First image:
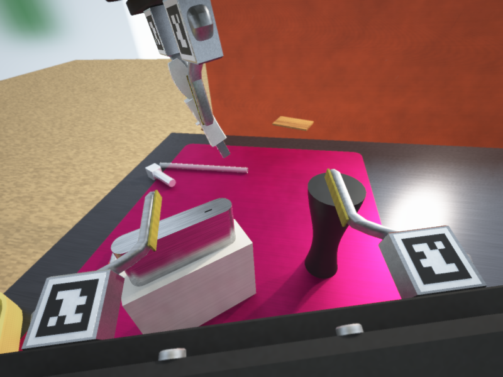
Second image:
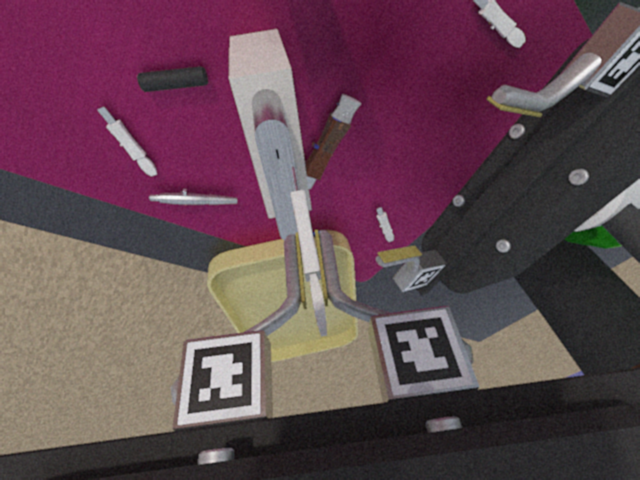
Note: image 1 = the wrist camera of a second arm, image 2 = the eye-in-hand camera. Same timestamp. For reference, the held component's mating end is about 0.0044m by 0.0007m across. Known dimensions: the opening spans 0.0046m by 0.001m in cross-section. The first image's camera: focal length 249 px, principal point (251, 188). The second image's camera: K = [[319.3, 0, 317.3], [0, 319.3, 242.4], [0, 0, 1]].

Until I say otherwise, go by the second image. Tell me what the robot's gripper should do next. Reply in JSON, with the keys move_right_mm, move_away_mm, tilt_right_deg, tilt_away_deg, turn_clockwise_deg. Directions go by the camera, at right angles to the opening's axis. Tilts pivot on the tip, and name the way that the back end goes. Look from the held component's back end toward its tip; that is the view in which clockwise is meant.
{"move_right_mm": -4.1, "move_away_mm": 13.8, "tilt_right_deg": 1, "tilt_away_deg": -20, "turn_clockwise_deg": -1}
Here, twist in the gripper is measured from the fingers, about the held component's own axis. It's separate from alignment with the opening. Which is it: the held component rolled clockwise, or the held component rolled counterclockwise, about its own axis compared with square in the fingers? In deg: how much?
1° clockwise
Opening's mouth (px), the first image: (208, 210)
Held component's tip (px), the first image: (226, 155)
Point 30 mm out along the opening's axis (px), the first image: (198, 166)
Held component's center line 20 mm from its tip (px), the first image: (208, 122)
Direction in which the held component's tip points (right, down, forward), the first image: [0.35, 0.64, 0.68]
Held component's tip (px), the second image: (293, 170)
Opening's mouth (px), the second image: (277, 154)
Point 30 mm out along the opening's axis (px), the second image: (286, 202)
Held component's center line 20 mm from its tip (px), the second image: (304, 231)
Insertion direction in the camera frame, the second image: [-0.18, -0.72, 0.67]
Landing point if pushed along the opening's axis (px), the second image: (281, 119)
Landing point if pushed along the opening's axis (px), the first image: (233, 206)
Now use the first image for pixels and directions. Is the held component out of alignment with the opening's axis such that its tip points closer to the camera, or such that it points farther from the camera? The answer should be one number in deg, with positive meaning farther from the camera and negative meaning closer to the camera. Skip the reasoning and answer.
5
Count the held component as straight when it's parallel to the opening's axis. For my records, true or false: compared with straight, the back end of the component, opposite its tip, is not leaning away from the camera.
True
